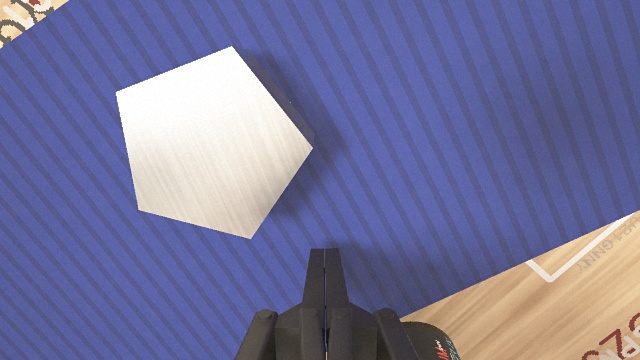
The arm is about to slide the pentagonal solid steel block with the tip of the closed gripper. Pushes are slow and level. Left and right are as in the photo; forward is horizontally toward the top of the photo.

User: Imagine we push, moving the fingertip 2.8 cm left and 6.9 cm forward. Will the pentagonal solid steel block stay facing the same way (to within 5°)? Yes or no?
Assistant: No

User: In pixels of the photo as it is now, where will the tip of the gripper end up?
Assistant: (257, 121)

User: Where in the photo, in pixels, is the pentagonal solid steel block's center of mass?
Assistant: (220, 143)

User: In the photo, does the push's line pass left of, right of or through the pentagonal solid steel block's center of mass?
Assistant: Right of it
